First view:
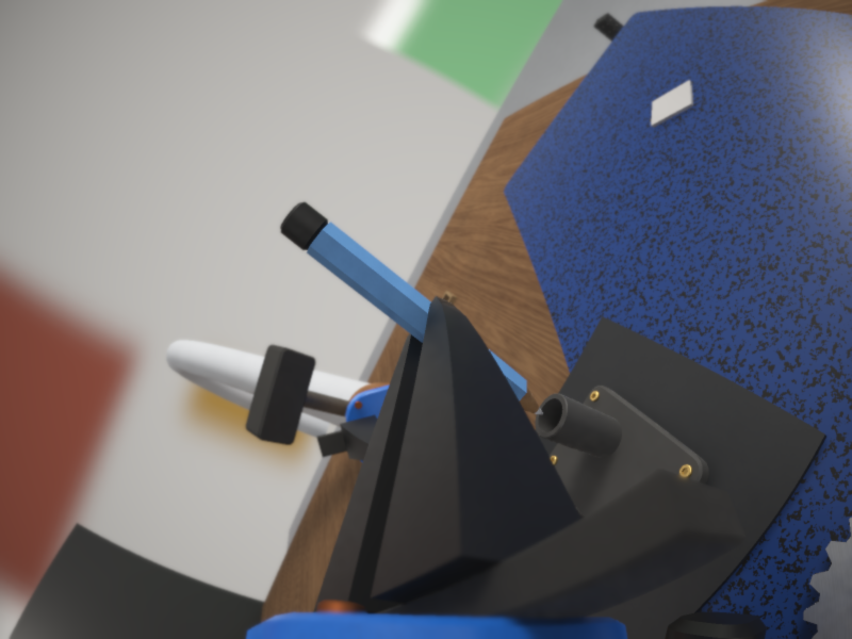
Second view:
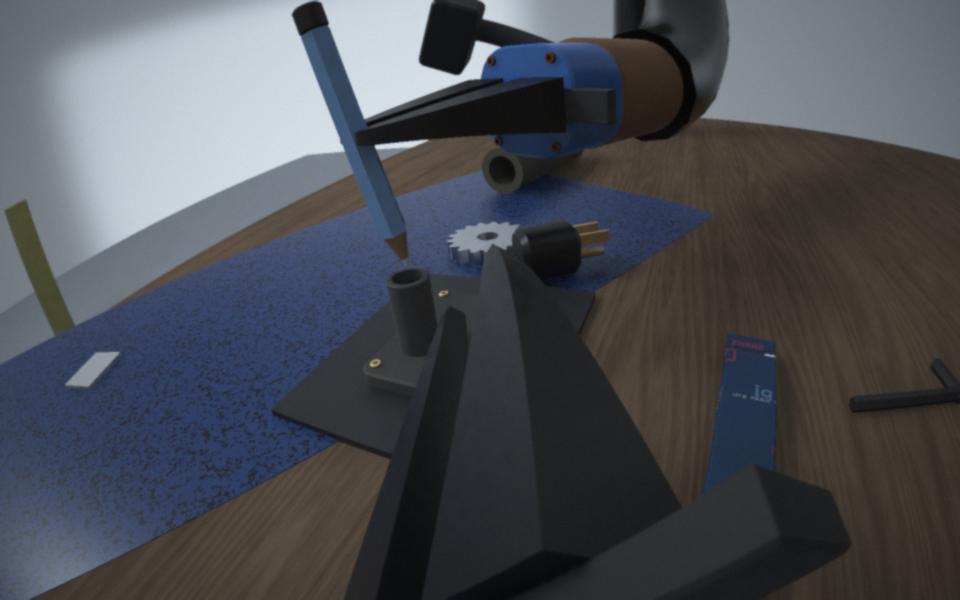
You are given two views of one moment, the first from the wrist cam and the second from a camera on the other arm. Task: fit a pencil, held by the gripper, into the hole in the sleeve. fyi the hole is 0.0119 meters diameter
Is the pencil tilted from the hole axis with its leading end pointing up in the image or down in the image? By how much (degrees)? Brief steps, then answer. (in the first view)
Leading end at (541,414)
50 mm back along its center line: (425,321)
If it were straight, that would be at (405,356)
The difference has a component of 40.4 px up in the image
At about 3.61 px/mm, that's 40.4 / 3.61 = 11.2 mm
Its tail end leans asin(11.2 / 50) = 13° that way, so its leading end points down in the image
=> Down, 13 degrees
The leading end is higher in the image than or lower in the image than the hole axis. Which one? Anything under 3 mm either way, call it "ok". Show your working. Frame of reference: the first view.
Leading end at (541,414), hole at (550,415)
Gap along the axis ≈ 4.0 mm
Pushed straight in, it lands at (550,417)
Its miss has a component of 1.9 px down in the image
Scale that way ≈ 3.0 px/mm
Offset = 1.9 / 3.0 = 0.6 mm
=> ok
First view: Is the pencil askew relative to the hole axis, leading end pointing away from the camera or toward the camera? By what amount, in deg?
0 degrees
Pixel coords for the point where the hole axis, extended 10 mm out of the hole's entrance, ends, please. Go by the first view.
(527,406)
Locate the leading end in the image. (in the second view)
(407,265)
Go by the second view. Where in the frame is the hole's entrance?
(407,276)
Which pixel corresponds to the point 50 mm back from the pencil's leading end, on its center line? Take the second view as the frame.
(354,133)
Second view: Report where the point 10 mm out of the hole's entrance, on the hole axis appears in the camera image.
(402,251)
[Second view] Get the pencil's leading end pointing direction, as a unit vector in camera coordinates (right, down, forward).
[0.31, 0.85, 0.43]
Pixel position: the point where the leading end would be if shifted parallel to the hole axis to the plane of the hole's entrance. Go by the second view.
(409,275)
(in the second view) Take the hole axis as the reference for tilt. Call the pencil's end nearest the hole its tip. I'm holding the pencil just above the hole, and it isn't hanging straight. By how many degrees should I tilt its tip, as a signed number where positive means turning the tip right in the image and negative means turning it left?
-12°
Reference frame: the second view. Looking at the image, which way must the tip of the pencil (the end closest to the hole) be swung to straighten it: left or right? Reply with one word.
left
